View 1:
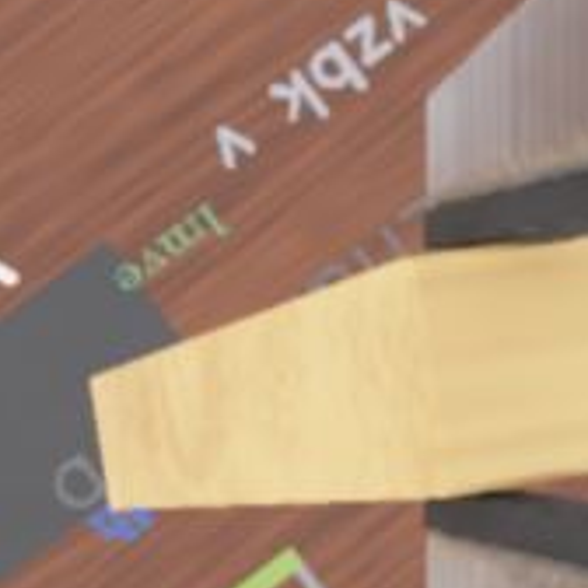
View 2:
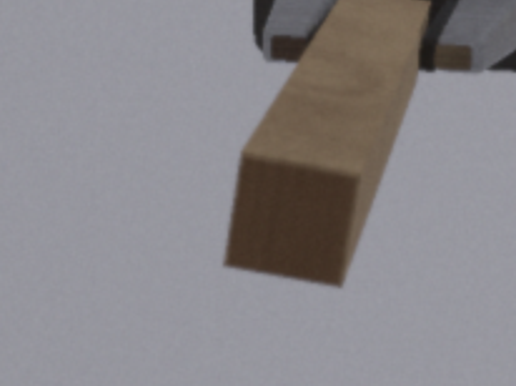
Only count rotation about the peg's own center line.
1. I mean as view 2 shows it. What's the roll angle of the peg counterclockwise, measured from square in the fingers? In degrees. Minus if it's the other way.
-8
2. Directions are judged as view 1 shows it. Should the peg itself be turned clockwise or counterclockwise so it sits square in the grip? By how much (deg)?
Clockwise, 8°
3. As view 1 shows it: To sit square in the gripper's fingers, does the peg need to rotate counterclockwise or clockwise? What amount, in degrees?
Clockwise, 8°
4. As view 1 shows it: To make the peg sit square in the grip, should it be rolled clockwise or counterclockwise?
Clockwise
